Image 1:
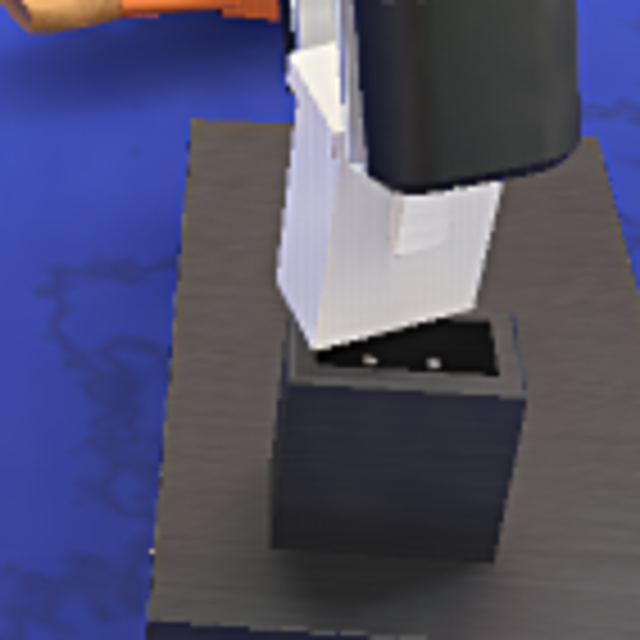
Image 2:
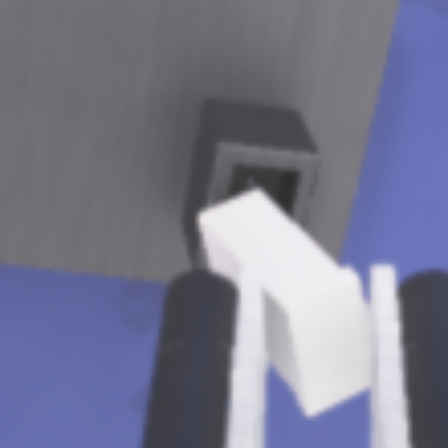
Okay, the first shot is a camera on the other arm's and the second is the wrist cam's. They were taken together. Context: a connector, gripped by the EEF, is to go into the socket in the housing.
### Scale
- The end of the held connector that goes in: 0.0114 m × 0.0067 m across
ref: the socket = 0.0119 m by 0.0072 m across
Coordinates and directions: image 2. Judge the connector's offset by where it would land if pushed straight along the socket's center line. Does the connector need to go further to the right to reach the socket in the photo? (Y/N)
Y
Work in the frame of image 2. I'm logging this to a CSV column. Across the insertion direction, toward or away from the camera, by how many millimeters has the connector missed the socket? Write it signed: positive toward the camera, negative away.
-1.2
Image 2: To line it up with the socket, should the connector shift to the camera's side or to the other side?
the camera's side
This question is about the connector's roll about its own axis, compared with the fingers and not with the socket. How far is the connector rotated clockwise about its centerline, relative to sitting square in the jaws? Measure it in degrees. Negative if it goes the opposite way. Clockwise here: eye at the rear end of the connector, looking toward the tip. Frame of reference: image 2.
-10
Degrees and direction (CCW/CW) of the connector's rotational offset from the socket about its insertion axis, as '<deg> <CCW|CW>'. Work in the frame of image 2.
23 CCW
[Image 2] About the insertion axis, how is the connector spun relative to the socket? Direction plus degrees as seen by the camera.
CCW 23°
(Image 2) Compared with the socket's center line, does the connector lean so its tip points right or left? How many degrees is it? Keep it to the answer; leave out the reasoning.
16 degrees left
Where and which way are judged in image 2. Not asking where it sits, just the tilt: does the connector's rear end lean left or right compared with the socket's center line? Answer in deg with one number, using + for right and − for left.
16
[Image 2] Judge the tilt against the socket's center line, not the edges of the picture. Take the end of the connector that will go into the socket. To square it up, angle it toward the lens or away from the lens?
Away from the lens
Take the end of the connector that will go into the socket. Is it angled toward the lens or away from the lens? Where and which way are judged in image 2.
Toward the lens
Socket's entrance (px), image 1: (405, 342)
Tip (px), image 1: (373, 297)
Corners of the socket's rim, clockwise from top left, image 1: (315, 311), (490, 321), (499, 376), (316, 365)
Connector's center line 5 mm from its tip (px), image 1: (382, 245)
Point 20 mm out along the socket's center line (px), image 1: (449, 61)
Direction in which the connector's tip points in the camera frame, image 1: [0.07, 0.54, 0.84]
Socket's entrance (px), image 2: (257, 218)
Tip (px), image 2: (237, 246)
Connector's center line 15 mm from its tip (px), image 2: (306, 320)
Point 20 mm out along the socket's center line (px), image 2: (291, 313)
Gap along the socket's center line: 2.2 mm
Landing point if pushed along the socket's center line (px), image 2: (234, 236)
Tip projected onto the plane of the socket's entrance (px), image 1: (369, 325)
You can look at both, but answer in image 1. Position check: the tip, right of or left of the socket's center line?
Left
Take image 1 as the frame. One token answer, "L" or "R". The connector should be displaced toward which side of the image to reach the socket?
R
